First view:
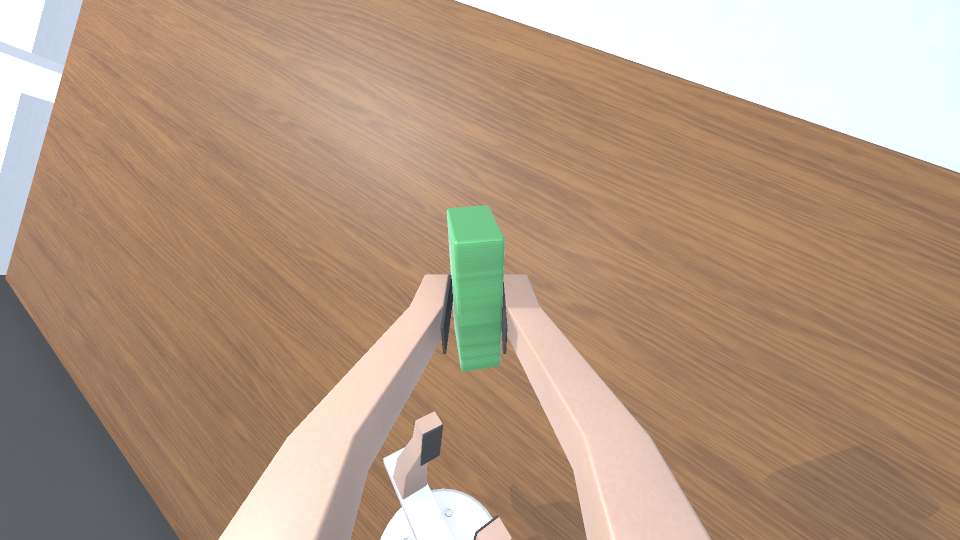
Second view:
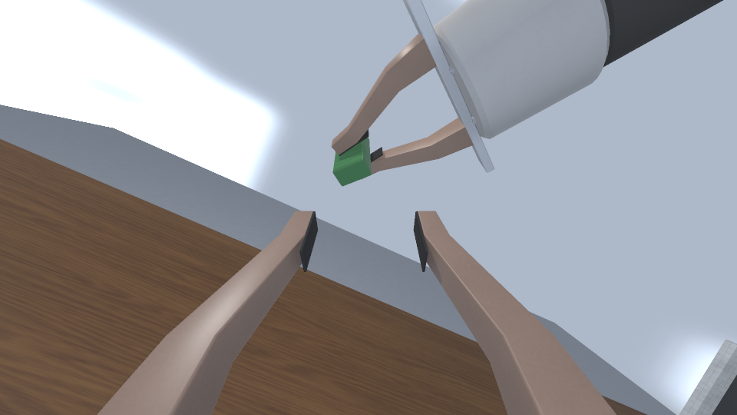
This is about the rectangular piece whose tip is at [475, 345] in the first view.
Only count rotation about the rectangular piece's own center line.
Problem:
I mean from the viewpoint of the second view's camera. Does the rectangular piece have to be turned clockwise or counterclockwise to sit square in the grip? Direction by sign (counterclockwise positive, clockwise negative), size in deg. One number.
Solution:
10.5

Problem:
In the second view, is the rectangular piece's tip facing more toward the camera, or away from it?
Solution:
toward

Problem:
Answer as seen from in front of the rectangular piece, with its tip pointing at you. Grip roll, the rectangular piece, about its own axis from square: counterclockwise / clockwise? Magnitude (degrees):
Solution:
clockwise, 10.5°

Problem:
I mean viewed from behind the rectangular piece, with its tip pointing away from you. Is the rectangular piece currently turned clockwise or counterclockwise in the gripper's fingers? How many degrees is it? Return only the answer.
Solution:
counterclockwise, 10.5°
